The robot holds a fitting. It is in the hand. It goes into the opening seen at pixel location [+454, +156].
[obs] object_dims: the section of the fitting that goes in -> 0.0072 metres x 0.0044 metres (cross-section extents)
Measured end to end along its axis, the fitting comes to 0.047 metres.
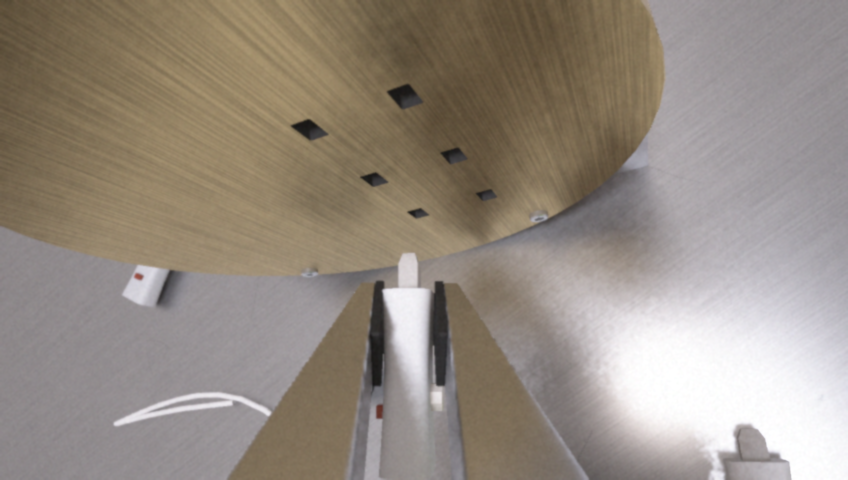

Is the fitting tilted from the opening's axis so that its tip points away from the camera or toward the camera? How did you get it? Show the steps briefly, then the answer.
If it were straight, the fitting would be seen about 73° from end-on
It's seen about 80° from end-on
Its back end leans 80 - 73 = 7° away from the camera, so its tip points toward the camera
Answer: Toward
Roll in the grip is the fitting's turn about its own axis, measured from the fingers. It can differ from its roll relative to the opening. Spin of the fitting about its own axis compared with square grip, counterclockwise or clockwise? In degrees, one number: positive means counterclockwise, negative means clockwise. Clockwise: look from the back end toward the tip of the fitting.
7
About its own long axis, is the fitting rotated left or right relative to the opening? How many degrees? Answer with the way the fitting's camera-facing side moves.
Right, 17°
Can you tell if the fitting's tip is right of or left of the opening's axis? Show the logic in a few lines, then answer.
Tip at [410, 255], opening at [454, 156]
Gap along the axis ≈ 27.2 mm
Pushed straight in, it lands at [398, 151]
Its miss has a component of 55.0 px left
Scale that way ≈ 3.93 px/mm
Offset = 55.0 / 3.93 = 14.0 mm
Answer: Left
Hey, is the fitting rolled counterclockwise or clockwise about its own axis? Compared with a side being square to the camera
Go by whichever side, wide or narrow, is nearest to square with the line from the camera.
Counterclockwise
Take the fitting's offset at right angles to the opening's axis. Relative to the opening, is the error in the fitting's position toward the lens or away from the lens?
Toward the lens
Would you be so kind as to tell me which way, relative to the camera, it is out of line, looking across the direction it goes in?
Toward the camera
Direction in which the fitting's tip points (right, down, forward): [0.00, -0.98, 0.21]
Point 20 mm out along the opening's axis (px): [465, 227]
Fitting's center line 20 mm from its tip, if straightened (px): [420, 341]
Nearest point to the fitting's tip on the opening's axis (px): [469, 255]
